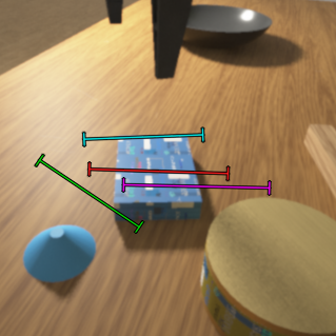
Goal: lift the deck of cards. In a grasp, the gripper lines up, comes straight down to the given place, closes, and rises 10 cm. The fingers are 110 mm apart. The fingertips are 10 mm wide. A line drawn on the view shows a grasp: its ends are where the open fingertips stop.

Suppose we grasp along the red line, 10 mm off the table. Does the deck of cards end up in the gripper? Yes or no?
Yes
